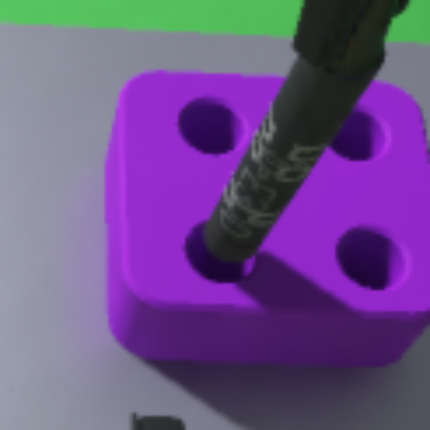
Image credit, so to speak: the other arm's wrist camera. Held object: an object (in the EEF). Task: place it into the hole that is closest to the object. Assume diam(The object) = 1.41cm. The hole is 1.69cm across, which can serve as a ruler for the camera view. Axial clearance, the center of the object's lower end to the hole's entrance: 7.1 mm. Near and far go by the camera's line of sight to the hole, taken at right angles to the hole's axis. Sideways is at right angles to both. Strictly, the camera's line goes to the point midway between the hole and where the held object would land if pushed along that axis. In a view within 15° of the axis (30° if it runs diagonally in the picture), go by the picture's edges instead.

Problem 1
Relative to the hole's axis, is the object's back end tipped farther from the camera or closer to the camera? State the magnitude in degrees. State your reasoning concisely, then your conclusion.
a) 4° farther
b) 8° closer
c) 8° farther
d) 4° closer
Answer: If it were straight, the object would be seen about 33° from end-on
It's seen about 29° from end-on
Its back end leans 33 - 29 = 4° closer to the camera, so its bottom points farther from the camera
Answer: d
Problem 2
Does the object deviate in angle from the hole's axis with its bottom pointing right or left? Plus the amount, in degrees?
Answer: Left, 4°
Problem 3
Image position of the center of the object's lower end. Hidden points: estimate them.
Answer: x=230, y=238
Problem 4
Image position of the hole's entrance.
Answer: x=222, y=251
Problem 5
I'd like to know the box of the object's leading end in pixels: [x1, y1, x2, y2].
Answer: [206, 216, 254, 260]
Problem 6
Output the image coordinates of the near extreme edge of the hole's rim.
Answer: x=211, y=278
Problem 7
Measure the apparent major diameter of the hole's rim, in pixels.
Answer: 68 px
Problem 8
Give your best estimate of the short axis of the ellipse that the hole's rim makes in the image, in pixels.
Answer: 57 px
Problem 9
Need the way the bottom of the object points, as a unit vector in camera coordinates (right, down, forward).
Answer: [-0.08, 0.38, 0.92]
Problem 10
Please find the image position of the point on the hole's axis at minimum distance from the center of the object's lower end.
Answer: x=228, y=237
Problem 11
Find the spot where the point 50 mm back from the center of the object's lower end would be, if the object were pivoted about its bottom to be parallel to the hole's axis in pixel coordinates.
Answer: x=282, y=118
